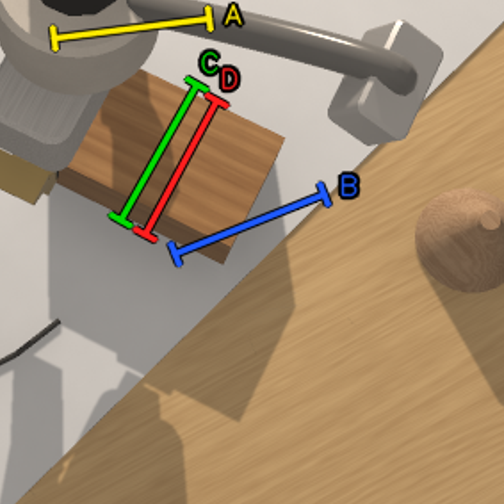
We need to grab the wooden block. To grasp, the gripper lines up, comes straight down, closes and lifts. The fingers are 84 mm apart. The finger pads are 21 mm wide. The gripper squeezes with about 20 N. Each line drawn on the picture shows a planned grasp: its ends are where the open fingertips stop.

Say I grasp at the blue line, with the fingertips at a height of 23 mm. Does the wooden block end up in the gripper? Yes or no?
No
